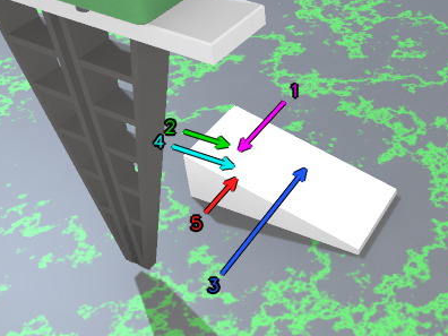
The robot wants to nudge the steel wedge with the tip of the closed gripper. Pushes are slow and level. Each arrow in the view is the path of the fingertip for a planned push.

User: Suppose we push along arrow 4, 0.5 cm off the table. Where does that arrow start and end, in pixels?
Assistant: From (173, 146) to (232, 166)

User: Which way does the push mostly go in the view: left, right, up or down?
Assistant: right

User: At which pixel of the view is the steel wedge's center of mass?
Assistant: (272, 175)

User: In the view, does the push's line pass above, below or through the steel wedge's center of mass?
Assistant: Through it

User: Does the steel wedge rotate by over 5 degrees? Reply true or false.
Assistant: false
